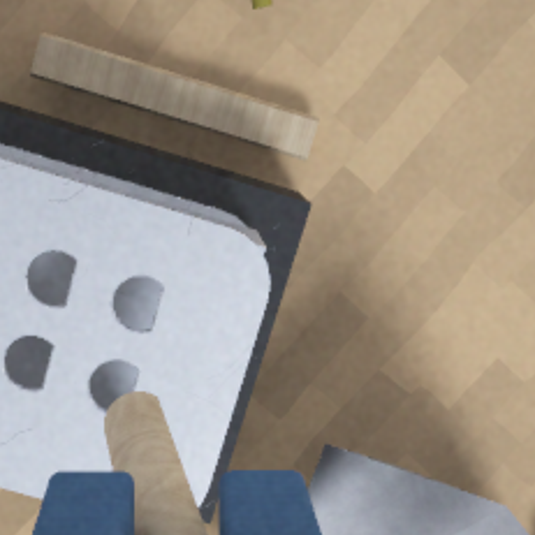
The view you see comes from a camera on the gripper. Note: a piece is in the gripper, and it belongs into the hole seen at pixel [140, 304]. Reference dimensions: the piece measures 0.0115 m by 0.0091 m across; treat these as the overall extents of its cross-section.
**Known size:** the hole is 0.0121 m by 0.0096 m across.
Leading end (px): (138, 424)
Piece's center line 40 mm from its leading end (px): (165, 516)
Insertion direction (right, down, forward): [-0.02, -0.25, 0.97]
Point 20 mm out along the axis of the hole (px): (138, 321)
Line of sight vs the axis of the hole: 10°
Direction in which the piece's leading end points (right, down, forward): [-0.14, -0.32, 0.94]
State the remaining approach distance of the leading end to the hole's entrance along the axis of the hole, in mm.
Hard to tell from nearly end-on: probably 56 to 86 mm. A look from the side would settle it.
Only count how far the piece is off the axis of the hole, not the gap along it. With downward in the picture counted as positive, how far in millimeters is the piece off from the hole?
+9.2 mm
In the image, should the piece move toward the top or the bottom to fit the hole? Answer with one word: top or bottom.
top
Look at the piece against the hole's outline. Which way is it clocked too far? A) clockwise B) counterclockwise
B
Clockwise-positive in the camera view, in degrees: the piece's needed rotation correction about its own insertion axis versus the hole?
17°
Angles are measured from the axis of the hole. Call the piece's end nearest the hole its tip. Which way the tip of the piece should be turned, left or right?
It should be turned to the right.
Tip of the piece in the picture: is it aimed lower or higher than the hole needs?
higher
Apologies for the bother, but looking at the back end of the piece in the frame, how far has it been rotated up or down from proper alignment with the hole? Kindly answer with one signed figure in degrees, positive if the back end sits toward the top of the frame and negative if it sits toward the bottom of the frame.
-4°
